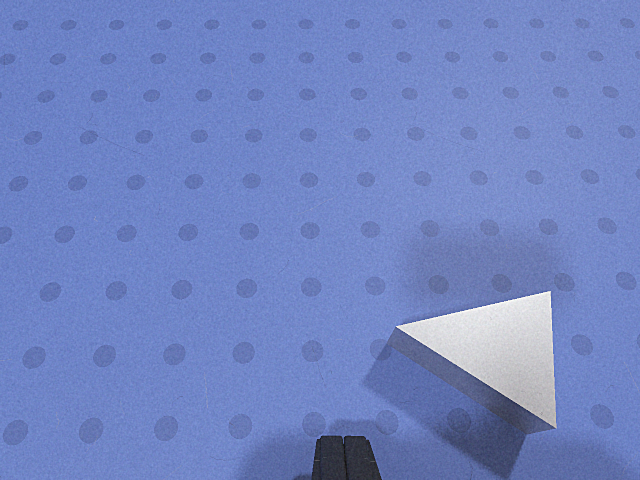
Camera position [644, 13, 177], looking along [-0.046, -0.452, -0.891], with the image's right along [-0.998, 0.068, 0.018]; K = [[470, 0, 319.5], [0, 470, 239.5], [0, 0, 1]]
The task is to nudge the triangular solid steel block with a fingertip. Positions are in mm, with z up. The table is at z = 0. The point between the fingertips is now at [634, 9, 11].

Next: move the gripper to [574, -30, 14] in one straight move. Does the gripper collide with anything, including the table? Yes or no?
Yes

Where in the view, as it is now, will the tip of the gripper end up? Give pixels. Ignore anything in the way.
[497, 329]

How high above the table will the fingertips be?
14 mm

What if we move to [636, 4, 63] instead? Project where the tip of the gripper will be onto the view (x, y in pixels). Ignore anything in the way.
[344, 431]

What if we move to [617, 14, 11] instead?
[394, 475]
